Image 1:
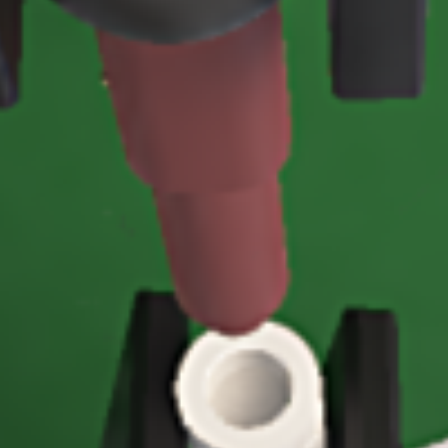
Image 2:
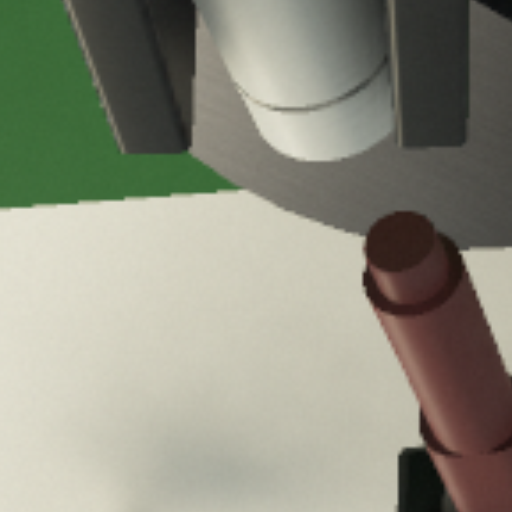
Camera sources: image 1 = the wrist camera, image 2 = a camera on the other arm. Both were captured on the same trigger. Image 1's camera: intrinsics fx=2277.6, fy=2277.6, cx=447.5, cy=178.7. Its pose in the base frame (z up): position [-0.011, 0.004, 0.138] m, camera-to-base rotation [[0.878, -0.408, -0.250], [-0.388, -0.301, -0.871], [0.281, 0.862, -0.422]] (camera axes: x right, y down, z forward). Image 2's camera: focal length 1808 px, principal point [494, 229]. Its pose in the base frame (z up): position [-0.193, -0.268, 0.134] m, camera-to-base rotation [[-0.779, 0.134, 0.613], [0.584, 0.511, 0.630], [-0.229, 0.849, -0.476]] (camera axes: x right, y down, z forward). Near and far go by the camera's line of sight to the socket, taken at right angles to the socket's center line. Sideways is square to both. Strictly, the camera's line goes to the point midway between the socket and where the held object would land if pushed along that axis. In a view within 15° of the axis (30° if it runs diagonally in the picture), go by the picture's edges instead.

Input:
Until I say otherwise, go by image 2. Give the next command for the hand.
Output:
It's lined up and straight, so guide it straight in.
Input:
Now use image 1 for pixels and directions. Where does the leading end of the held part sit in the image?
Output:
[234, 301]
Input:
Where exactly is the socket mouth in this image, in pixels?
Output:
[248, 386]
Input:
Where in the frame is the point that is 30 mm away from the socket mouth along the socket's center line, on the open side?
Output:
[229, 269]
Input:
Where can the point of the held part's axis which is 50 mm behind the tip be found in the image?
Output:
[190, 32]
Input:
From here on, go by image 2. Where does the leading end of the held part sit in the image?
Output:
[399, 241]
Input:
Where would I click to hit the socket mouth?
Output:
[334, 92]
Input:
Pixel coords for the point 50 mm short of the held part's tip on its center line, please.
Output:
[502, 477]
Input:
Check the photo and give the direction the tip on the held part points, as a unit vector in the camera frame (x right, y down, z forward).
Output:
[-0.20, -0.55, -0.81]
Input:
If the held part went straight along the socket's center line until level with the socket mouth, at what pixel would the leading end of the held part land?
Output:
[334, 92]
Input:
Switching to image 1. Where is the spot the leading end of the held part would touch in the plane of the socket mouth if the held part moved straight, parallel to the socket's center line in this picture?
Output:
[248, 386]
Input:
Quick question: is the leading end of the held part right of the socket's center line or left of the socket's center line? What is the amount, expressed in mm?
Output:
0.0 mm
